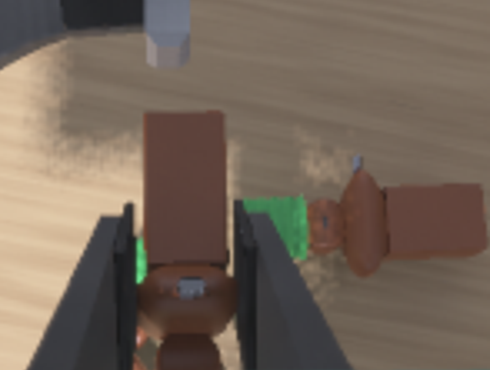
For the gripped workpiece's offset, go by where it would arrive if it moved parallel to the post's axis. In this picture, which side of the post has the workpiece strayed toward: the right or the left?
It has strayed toward the right.
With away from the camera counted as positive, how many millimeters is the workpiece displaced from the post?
7.0 mm
